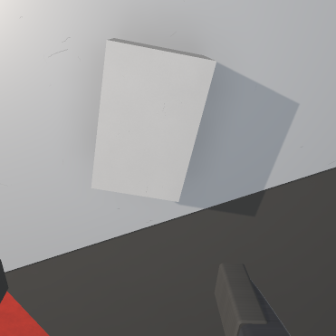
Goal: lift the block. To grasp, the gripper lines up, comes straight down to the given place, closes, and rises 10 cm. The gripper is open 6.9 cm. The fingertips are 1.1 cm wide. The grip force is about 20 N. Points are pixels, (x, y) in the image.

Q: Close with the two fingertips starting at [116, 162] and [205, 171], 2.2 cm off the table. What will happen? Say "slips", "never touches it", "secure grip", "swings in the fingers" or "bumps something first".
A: bumps something first
